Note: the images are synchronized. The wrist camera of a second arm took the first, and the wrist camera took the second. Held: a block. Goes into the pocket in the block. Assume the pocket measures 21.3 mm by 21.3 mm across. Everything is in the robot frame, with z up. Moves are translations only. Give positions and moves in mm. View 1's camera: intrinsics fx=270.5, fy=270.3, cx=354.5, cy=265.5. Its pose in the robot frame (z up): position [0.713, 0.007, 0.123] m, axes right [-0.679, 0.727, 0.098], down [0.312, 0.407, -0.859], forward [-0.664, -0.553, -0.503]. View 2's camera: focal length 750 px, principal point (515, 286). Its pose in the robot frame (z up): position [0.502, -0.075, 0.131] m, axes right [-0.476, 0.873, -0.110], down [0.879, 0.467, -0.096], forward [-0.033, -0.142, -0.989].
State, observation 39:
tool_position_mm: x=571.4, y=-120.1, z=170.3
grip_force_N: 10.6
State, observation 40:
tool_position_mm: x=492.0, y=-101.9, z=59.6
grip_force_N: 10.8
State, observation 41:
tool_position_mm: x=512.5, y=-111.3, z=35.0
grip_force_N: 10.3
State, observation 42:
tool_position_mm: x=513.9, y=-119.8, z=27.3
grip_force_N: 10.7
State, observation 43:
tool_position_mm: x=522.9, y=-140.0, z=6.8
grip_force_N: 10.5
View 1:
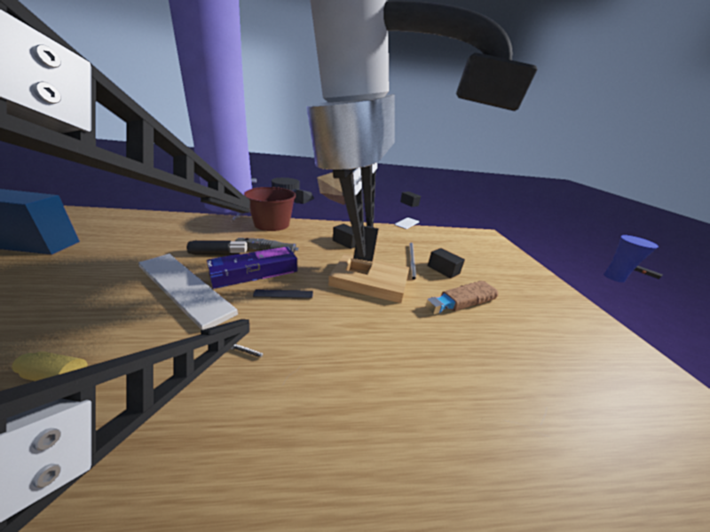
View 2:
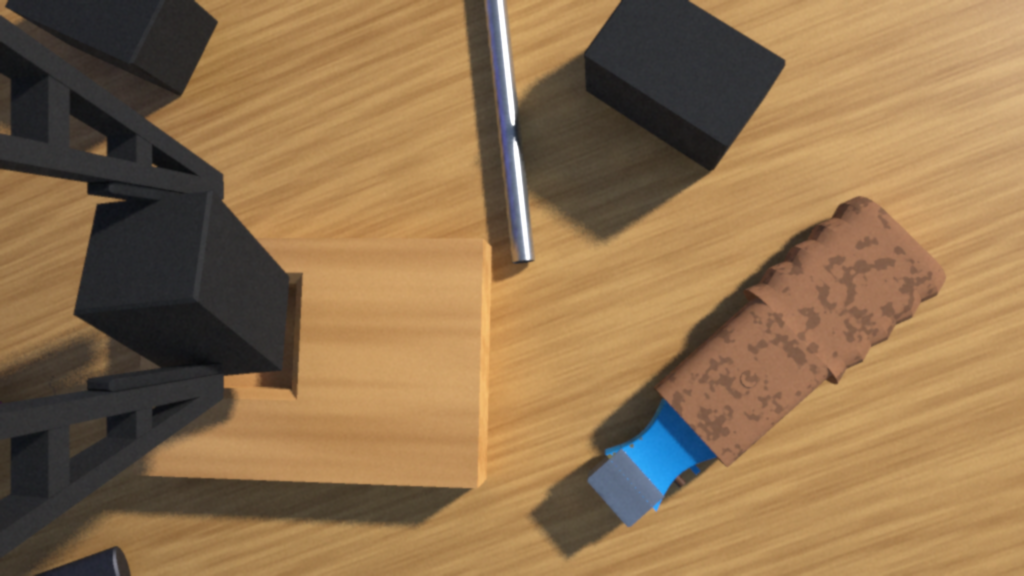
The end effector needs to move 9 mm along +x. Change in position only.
x=9.0, y=0.0, z=0.0

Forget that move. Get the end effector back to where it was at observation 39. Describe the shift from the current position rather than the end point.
x=48.5, y=19.9, z=163.5

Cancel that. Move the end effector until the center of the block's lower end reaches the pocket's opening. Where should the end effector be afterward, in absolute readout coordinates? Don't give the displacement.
x=525.7, y=-143.0, z=-1.7
